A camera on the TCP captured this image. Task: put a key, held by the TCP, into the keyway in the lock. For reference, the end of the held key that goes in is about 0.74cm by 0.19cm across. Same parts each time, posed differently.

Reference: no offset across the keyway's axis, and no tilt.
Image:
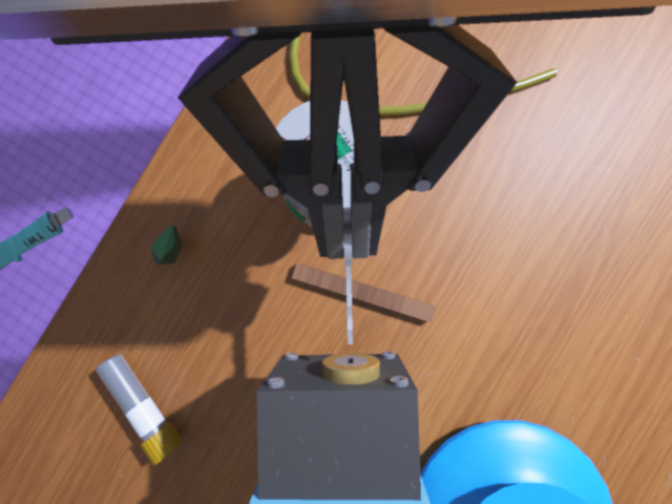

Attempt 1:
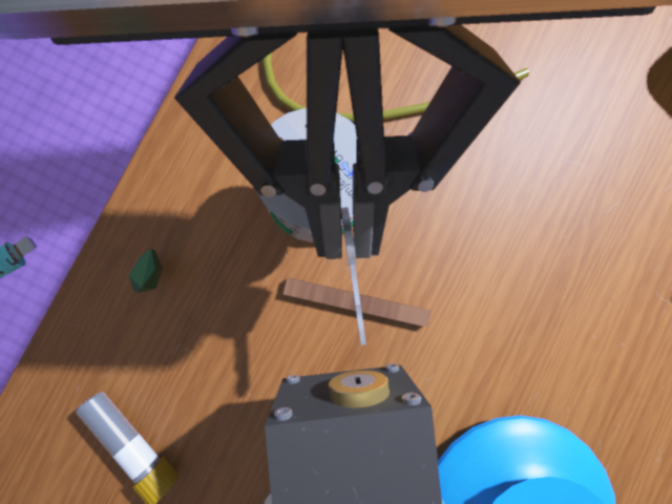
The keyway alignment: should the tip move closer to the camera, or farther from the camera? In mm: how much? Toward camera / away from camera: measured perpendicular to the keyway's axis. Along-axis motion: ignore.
Closer, 1.0 mm

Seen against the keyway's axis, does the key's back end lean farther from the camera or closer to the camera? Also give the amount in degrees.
Farther, 5°

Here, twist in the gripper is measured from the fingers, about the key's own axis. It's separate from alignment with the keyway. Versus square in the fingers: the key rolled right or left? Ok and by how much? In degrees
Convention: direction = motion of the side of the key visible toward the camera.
0°
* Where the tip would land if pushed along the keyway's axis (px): (367, 378)
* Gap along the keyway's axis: 13.5 mm

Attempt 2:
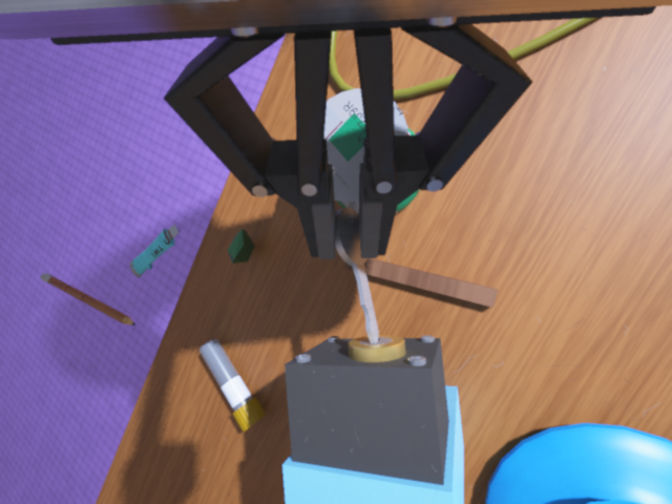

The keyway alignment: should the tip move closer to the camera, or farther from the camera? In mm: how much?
Farther, 4.1 mm

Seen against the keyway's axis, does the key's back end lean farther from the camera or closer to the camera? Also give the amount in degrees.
Farther, 1°

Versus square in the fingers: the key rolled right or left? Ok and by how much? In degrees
Left, 31°
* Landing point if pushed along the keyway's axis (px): (374, 343)
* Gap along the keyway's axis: 0.3 mm

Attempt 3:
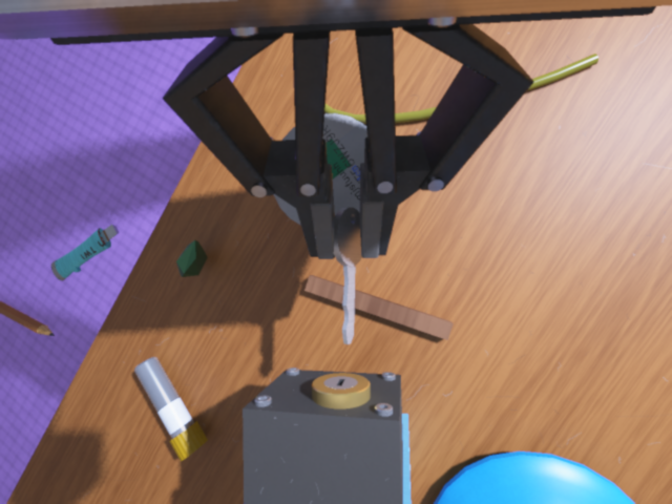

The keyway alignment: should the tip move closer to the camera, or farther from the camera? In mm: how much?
Closer, 2.2 mm

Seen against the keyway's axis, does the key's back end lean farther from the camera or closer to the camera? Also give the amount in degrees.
Closer, 1°

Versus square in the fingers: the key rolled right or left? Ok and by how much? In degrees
Left, 29°
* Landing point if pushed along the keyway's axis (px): (348, 380)
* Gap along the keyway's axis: 14.8 mm
